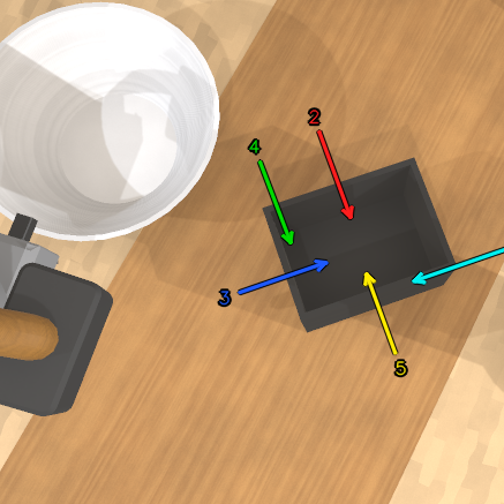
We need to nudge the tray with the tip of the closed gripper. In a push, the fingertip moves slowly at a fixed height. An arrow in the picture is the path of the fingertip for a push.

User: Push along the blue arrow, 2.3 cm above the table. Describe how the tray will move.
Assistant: It slides along with almost no turn.
